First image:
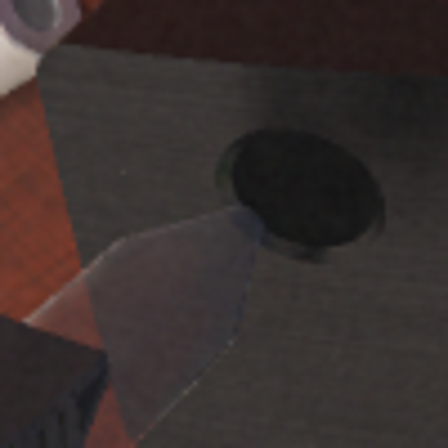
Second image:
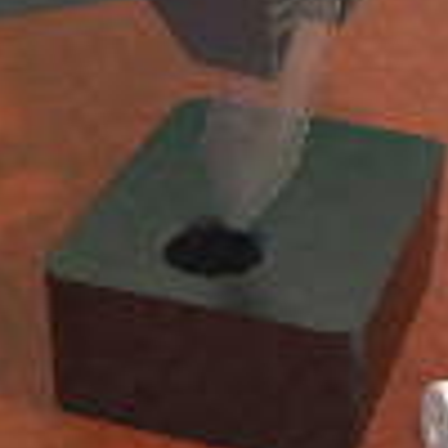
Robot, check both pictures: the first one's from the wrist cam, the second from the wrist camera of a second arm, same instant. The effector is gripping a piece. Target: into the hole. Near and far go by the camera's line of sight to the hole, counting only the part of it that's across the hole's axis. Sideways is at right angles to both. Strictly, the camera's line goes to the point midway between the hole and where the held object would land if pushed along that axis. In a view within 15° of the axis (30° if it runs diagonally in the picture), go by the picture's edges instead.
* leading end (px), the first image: (247, 218)
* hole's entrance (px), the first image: (298, 198)
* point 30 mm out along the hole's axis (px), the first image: (178, 378)
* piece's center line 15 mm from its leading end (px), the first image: (164, 302)
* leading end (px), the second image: (233, 224)
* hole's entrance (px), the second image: (212, 245)
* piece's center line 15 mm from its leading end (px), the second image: (251, 147)
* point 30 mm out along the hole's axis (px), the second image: (214, 84)
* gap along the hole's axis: 5.1 mm
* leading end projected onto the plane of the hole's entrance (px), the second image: (233, 250)
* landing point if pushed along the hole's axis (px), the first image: (265, 192)
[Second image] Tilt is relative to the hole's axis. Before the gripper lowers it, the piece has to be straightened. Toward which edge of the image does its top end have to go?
Left
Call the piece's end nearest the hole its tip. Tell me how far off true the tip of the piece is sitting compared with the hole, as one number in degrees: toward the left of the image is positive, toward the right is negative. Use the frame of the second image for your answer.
10.1°
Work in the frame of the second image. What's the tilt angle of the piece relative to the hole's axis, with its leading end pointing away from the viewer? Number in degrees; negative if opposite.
1.3
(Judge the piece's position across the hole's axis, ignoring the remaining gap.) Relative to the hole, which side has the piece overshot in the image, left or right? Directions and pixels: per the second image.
Right
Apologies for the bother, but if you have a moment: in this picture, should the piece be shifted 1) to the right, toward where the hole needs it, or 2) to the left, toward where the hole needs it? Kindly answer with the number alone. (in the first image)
1
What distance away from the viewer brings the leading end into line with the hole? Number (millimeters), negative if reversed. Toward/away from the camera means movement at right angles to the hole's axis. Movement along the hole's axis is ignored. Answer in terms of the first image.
-1.7
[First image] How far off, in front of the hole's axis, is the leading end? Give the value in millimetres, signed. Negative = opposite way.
-1.7
